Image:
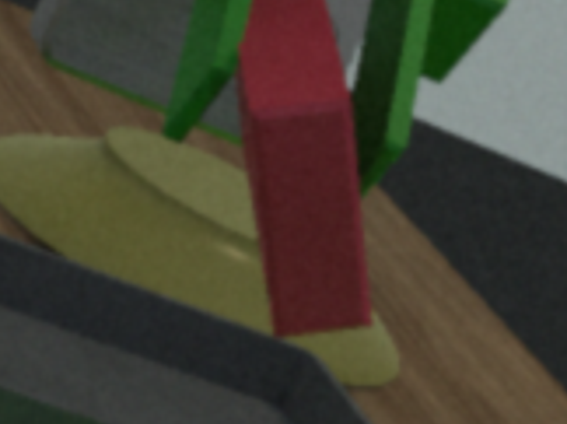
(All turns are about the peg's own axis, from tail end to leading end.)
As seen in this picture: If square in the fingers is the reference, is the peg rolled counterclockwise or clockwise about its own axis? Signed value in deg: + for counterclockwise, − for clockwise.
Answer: 32

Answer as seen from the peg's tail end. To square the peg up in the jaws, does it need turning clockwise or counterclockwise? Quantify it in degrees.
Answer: Counterclockwise, 32°
